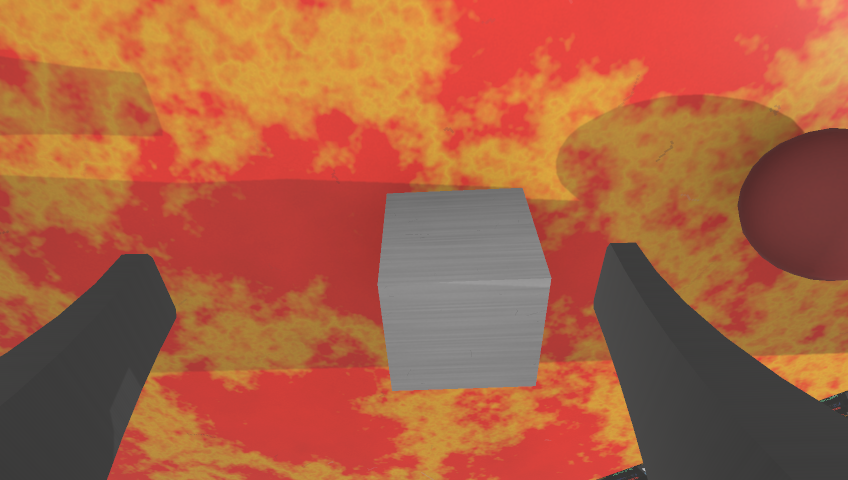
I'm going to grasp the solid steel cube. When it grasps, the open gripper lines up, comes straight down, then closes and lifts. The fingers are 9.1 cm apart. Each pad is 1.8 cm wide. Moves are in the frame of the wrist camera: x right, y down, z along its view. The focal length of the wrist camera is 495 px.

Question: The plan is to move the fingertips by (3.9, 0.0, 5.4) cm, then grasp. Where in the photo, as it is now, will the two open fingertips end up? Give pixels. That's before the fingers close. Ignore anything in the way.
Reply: (375, 268) and (663, 262)

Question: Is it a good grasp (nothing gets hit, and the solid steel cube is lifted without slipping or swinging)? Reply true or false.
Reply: true

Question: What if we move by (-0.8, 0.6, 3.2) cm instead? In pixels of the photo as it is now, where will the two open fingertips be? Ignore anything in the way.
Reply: (196, 296) and (529, 289)

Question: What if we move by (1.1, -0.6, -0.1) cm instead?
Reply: (212, 253) and (653, 243)

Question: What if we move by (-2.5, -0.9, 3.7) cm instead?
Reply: (145, 242) and (464, 234)
